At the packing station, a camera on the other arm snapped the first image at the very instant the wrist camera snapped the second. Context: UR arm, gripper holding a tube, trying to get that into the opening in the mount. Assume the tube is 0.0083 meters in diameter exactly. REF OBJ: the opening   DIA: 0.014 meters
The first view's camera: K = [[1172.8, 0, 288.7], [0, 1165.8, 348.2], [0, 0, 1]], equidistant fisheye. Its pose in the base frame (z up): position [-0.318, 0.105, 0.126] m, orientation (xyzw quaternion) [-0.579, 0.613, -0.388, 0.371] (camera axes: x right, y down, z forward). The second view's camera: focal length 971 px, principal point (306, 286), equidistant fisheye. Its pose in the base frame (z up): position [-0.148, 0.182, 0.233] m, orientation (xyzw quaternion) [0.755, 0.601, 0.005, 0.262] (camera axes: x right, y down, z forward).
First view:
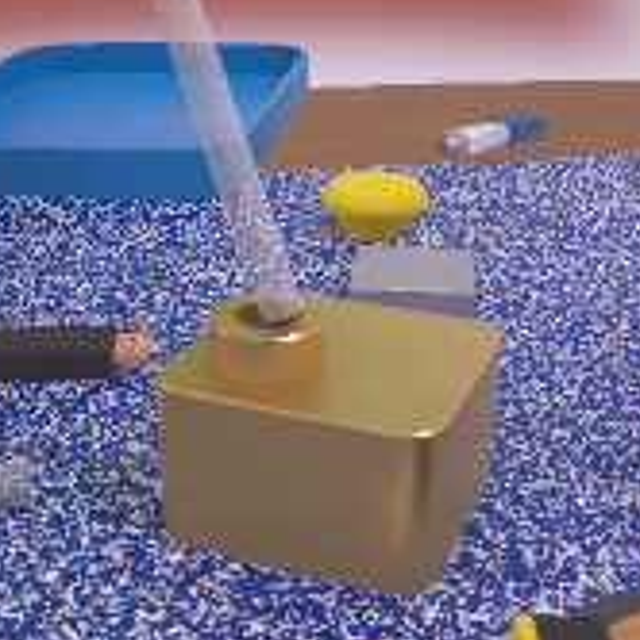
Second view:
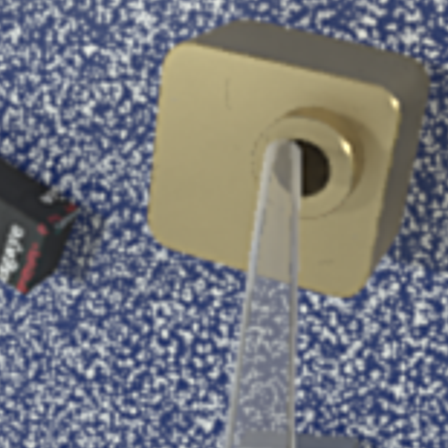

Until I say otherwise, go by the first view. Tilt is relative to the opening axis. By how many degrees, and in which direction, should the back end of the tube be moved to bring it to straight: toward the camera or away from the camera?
4°, toward the camera

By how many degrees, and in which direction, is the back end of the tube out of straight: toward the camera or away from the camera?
4°, away from the camera

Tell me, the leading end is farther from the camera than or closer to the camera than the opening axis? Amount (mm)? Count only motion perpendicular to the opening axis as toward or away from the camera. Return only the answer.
closer, 3.9 mm

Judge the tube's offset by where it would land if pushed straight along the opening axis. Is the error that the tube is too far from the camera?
No

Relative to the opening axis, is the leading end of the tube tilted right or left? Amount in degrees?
right, 17 deg

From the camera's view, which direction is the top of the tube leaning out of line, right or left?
Left

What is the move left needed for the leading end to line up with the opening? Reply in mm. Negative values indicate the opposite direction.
3.0

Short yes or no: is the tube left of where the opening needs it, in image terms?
No
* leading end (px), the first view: (283, 312)
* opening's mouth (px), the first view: (268, 314)
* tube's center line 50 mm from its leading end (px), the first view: (201, 74)
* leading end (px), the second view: (282, 156)
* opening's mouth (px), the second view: (301, 168)
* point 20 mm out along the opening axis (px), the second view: (272, 196)
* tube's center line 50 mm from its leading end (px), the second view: (276, 237)
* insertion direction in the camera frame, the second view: [0.31, -0.40, 0.86]
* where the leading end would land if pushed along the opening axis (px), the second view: (285, 154)
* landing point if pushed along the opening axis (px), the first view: (283, 321)

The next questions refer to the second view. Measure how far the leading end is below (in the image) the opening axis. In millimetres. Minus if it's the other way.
-3.0
